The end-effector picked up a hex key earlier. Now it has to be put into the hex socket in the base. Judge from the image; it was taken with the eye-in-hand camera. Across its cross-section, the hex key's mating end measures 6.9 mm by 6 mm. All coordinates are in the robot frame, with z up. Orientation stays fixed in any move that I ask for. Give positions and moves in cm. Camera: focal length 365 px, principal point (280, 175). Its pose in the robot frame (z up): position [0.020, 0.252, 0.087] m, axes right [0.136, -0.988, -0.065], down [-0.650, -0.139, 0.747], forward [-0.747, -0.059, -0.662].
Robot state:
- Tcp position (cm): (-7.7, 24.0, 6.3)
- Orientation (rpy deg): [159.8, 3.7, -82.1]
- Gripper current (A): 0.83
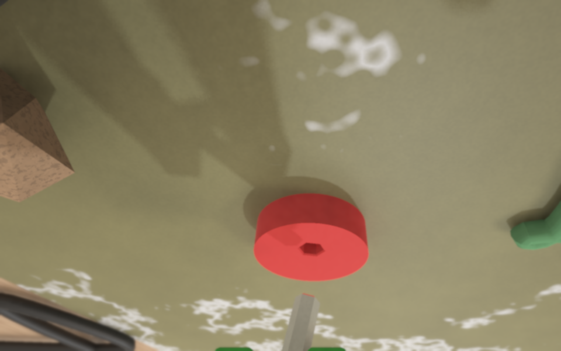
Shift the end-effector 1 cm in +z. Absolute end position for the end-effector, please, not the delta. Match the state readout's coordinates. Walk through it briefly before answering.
Now at (-7.7, 24.0, 6.3)
Move by (0.0, 0.0, 1.0)
x: -7.7 + 0.0 = -7.7
y: 24.0 + 0.0 = 24.0
z: 6.3 + 1.0 = 7.3
So: (-7.7, 24.0, 7.3)
